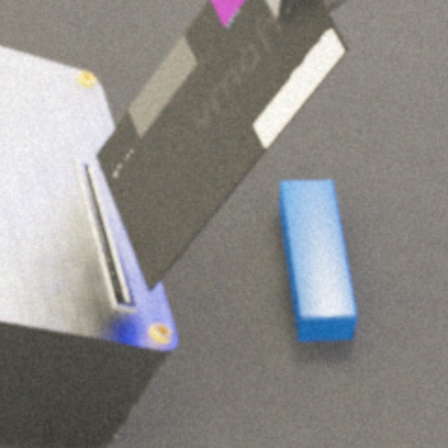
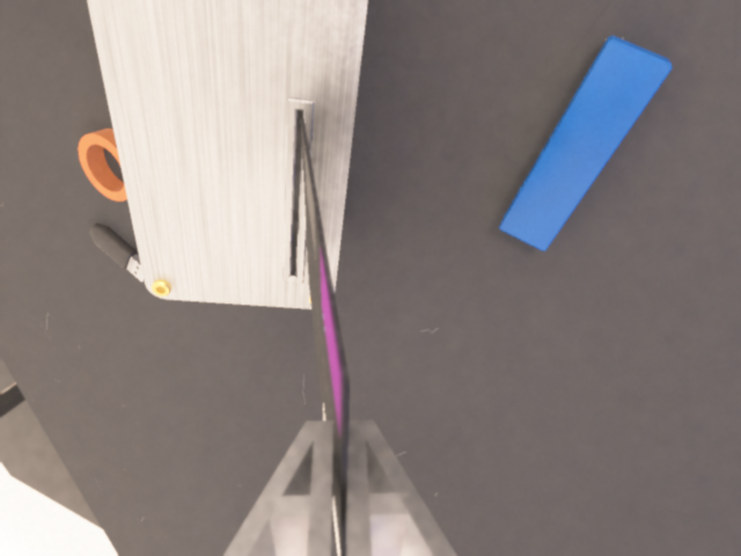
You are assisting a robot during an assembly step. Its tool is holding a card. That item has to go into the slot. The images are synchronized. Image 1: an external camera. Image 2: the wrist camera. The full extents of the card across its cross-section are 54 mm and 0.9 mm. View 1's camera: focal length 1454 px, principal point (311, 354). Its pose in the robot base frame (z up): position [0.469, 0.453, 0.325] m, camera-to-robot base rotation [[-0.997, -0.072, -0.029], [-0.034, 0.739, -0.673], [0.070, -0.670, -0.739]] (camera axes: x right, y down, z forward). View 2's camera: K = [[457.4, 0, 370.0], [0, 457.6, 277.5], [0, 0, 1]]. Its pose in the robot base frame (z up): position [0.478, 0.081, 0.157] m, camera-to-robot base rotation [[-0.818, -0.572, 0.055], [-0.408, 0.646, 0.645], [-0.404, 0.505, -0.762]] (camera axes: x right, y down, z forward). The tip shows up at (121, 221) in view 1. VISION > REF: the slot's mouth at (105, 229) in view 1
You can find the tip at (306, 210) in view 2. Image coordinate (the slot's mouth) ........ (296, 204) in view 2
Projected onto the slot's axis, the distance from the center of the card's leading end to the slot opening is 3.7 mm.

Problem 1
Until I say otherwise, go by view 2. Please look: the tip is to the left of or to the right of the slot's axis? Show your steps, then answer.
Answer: Tip at (306, 210), slot at (296, 204)
Gap along the axis ≈ 3.7 mm
Pushed straight in, it lands at (307, 204)
Its miss has a component of 11.1 px to the right
Scale that way ≈ 3.41 px/mm
Offset = 11.1 / 3.41 = 3.3 mm
Answer: right
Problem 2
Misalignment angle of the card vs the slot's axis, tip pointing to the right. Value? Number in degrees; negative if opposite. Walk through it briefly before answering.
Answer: Tip at (306, 210)
50 mm back along its center line: (321, 331)
If it were straight, that would be at (291, 330)
The difference has a component of 30.0 px to the right
At about 4.9 px/mm, that's 30.0 / 4.9 = 6.1 mm
Its tail end leans asin(6.1 / 50) = 7° that way, so its tip points to the left
Answer: -7
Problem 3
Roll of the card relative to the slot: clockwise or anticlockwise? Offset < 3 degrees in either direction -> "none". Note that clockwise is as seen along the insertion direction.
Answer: anticlockwise
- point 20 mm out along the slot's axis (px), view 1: (136, 175)
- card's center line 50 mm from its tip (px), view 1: (225, 87)
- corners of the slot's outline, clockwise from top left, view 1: (84, 165), (90, 166), (127, 298), (121, 297)
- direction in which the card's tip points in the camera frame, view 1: [-0.59, 0.65, 0.48]
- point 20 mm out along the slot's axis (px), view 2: (290, 240)
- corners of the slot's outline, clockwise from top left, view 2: (296, 113), (303, 113), (295, 276), (290, 275)
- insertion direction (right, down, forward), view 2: [-0.05, -0.61, 0.79]
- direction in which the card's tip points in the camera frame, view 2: [-0.17, -0.61, 0.77]
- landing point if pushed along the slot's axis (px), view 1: (115, 231)
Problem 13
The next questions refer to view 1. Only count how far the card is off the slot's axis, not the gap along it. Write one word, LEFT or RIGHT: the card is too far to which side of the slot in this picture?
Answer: RIGHT
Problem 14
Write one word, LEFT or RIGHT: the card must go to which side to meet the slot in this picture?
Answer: LEFT
